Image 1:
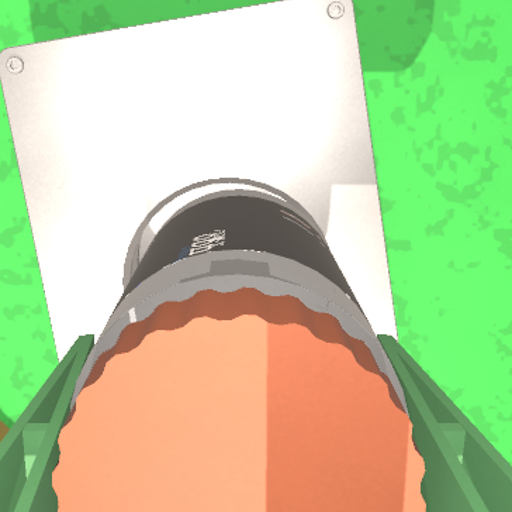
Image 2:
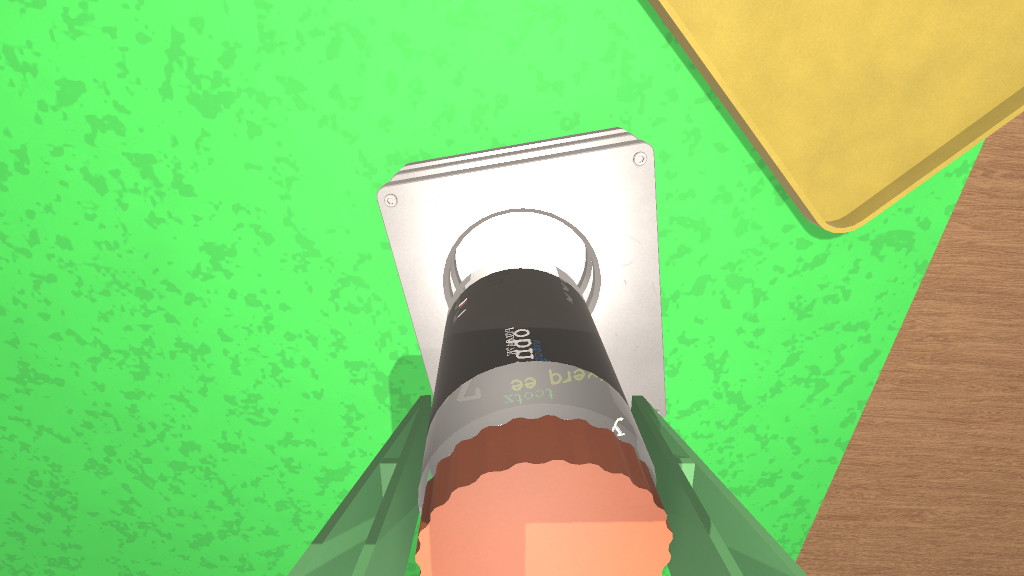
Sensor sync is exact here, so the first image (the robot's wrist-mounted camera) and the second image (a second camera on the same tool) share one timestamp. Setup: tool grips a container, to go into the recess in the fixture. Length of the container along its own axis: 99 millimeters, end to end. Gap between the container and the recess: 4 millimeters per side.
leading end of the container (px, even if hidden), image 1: [238, 282]
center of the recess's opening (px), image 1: [228, 282]
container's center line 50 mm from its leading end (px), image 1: [237, 352]
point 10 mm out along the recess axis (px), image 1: [229, 292]
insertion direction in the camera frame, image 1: [0.00, -0.14, 0.99]
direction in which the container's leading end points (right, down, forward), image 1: [0.04, -0.14, 0.99]
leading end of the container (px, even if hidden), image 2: [517, 319]
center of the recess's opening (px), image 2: [521, 285]
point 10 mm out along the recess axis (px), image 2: [522, 295]
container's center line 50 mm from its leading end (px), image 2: [526, 402]
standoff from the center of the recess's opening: 19.3 mm
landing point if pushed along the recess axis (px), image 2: [516, 297]
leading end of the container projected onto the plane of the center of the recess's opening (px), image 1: [235, 264]
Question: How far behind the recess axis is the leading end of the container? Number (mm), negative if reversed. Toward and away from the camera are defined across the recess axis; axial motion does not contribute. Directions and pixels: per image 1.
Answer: -5.4
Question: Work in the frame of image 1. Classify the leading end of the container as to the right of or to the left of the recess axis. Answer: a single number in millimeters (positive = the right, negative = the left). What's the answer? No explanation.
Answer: 2.7
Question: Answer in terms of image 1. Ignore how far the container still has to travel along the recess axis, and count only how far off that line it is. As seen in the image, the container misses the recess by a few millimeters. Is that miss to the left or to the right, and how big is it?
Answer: To the right, 2.7 mm
